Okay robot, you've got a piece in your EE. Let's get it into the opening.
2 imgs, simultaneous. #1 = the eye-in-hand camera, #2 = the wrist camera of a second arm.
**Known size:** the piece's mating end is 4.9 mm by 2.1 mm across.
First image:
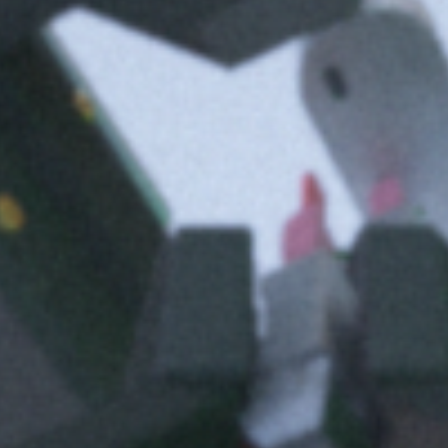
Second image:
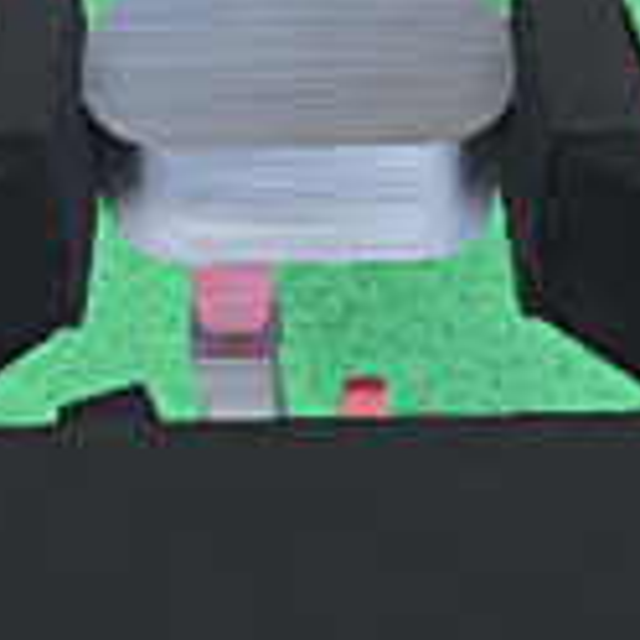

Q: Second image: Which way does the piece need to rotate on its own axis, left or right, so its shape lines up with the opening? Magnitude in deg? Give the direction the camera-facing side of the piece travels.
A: Unclear from this view: somewhere between 4° left and 25° right. A closer look or another angle would help.
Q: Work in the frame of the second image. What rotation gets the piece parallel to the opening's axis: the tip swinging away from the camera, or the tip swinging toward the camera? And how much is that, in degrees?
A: Unclear from this view: probably between 18° toward and 12° away. A closer look or another angle would help.
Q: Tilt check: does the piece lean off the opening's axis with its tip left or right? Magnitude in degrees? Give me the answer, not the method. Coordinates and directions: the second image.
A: Right, 2°
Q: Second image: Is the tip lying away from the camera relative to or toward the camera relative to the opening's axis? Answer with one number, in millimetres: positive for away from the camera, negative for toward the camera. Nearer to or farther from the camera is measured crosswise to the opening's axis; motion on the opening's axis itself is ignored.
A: -6.4
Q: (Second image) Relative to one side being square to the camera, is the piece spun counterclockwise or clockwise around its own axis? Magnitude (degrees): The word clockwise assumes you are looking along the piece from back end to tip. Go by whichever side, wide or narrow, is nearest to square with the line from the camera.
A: Hard to tell from this view: somewhere between 18° clockwise and 11° counterclockwise. I'd look again from closer, or from another side.
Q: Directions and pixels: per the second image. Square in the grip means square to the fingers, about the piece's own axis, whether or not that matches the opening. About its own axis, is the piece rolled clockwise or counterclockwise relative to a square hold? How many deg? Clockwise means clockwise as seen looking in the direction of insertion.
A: Unclear from this view: somewhere between 7° counterclockwise and 36° counterclockwise. A closer look or another angle would help.
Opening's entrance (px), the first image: (335, 84)
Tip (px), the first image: (314, 186)
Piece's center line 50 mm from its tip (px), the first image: (308, 408)
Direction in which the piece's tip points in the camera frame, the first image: [-0.03, -0.56, 0.83]
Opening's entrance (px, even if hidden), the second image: (421, 211)
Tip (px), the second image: (364, 384)
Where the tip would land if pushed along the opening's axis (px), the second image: (370, 263)
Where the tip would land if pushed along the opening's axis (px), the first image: (315, 133)
